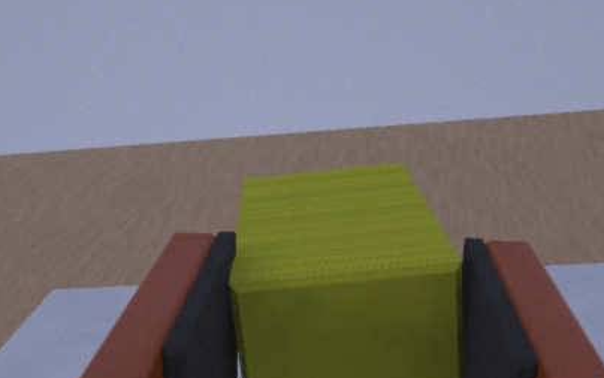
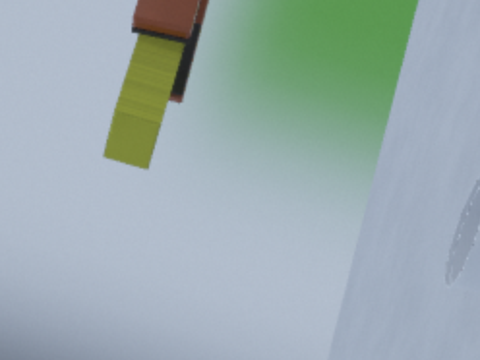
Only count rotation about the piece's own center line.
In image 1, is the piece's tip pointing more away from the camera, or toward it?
away

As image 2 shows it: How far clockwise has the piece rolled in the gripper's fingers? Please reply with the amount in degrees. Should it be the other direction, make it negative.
6

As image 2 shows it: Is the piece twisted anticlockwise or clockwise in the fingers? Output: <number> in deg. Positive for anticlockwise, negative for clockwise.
-6
